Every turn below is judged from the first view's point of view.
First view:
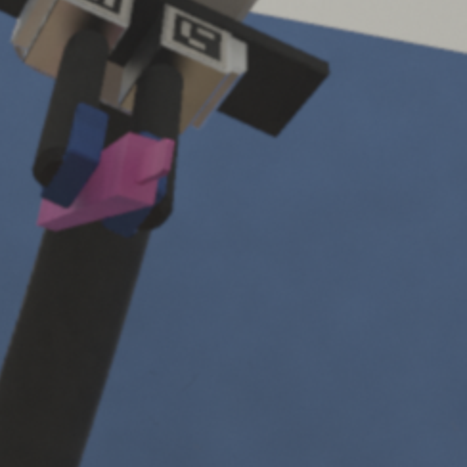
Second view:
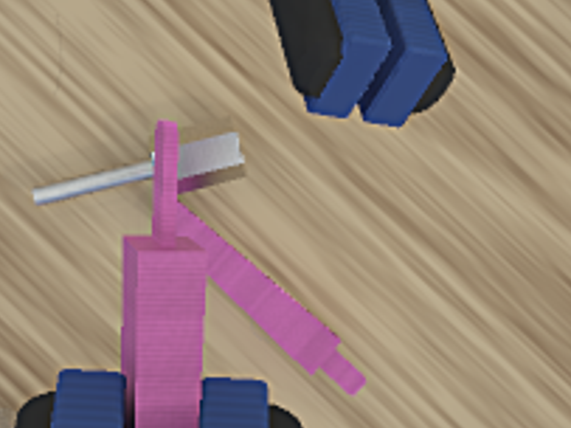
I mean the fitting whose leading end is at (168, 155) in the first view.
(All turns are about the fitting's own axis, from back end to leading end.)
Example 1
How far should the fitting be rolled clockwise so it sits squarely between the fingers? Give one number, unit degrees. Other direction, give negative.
10
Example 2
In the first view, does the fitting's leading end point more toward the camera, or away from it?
toward
